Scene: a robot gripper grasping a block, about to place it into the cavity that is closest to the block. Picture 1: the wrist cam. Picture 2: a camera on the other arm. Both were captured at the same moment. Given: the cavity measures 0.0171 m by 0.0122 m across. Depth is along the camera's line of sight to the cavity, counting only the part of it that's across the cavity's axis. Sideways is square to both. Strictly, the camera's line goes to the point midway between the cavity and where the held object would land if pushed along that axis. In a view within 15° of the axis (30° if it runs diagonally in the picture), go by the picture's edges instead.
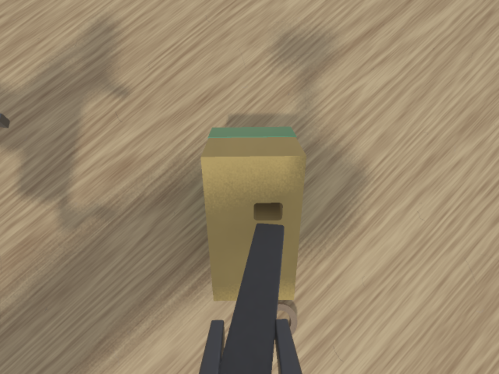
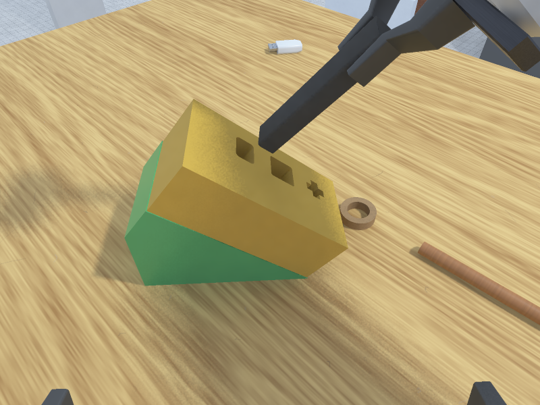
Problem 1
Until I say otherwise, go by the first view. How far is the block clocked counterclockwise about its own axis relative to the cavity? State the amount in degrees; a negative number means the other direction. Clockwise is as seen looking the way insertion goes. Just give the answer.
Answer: 0
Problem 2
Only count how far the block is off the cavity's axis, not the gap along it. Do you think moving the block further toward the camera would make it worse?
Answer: No
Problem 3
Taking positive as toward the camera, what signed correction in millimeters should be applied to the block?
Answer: +5.3 mm
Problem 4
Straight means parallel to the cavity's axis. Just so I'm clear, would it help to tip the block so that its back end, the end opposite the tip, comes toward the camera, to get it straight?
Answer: No
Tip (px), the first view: (269, 231)
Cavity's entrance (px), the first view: (268, 211)
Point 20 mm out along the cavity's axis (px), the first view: (270, 231)
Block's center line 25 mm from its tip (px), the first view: (264, 261)
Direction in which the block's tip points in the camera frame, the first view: [0.16, -0.43, 0.89]
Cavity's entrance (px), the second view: (245, 150)
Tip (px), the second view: (266, 139)
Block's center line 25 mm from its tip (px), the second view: (296, 112)
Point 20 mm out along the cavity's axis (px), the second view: (267, 126)
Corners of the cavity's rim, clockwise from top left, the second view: (236, 135), (253, 145), (254, 165), (235, 155)
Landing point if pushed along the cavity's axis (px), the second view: (252, 154)
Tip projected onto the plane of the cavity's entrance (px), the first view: (268, 219)
